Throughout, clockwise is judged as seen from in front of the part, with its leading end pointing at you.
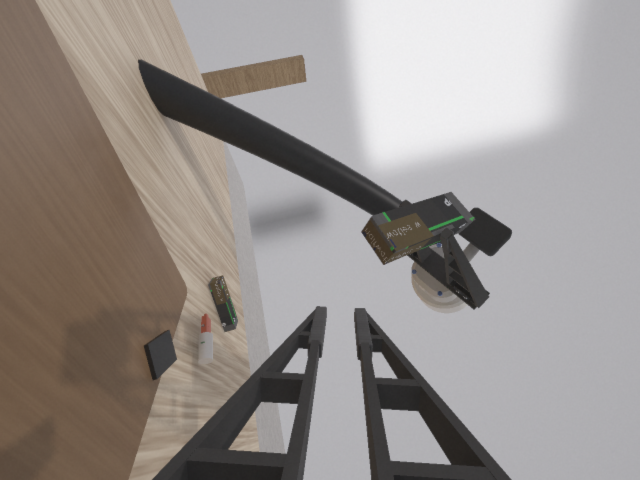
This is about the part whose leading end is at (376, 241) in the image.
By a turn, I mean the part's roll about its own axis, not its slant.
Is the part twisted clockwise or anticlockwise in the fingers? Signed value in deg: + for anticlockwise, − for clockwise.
-16
